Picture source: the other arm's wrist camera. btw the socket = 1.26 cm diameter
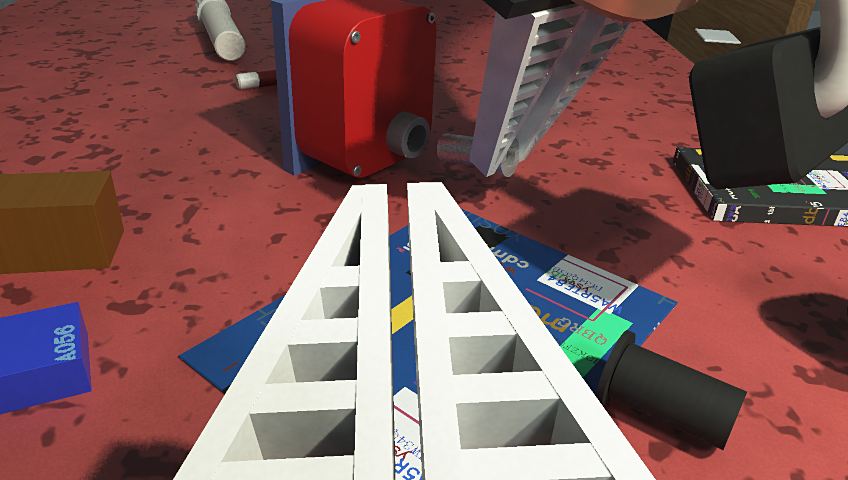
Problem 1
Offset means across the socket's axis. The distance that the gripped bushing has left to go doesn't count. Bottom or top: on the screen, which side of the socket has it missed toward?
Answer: top
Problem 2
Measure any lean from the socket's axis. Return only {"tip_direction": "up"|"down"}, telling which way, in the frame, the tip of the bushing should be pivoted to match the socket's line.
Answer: {"tip_direction": "up"}
